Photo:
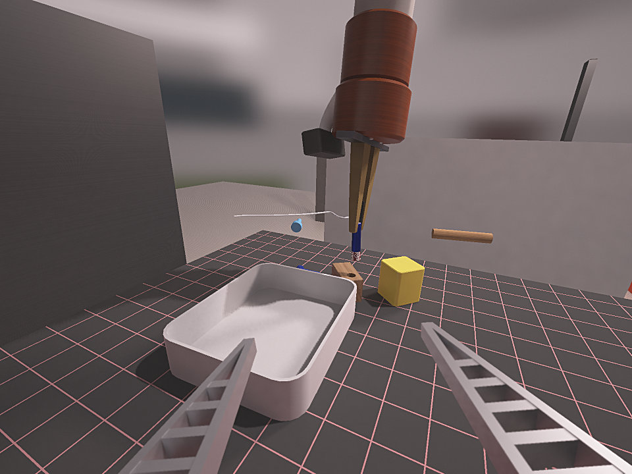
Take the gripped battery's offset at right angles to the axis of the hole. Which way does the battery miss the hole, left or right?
right
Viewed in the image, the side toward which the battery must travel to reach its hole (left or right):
Left
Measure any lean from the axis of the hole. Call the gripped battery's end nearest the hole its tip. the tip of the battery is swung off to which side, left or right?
right
